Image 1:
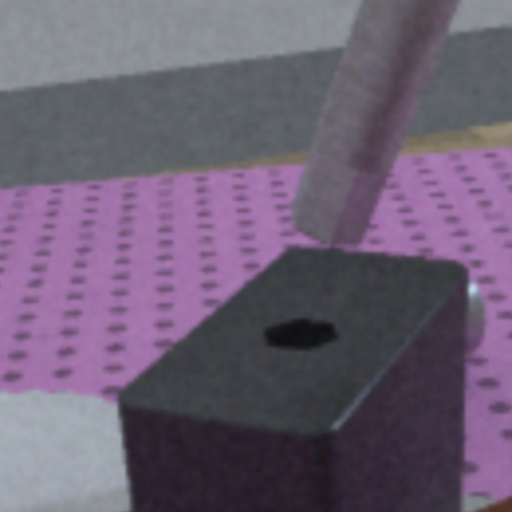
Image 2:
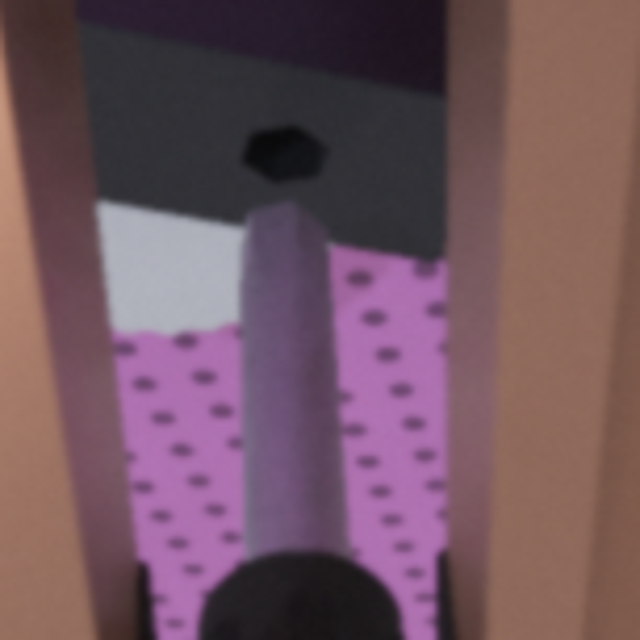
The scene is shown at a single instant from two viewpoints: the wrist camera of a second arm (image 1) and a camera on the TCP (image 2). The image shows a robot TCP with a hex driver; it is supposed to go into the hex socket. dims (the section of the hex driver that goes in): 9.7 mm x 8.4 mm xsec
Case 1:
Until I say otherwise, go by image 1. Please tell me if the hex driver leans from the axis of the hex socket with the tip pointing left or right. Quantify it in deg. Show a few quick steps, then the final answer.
Tip at (324, 230)
20 mm back along its center line: (385, 68)
If it were straight, that would be at (317, 54)
The difference has a component of 66.5 px right
At about 9.2 px/mm, that's 66.5 / 9.2 = 7.2 mm
Its back end leans asin(7.2 / 20) = 21° that way, so its tip points left
Answer: left, 21°
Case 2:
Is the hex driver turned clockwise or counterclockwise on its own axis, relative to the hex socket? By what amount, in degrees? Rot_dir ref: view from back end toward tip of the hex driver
clockwise, 2°
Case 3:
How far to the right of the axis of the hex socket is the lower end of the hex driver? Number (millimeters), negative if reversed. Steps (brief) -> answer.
Tip at (324, 230), hex socket at (300, 334)
Gap along the axis ≈ 13.3 mm
Pushed straight in, it lands at (327, 334)
Its miss has a component of 27.2 px right
Scale that way ≈ 8.12 px/mm
Offset = 27.2 / 8.12 = 3.3 mm
Answer: 3.3
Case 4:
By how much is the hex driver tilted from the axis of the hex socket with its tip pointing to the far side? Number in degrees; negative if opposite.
6
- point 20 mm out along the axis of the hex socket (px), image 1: (292, 174)
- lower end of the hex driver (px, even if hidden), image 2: (283, 237)
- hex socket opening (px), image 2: (285, 155)
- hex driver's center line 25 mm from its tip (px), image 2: (289, 373)
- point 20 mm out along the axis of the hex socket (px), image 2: (283, 309)
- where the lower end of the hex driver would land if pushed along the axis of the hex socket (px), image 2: (284, 134)
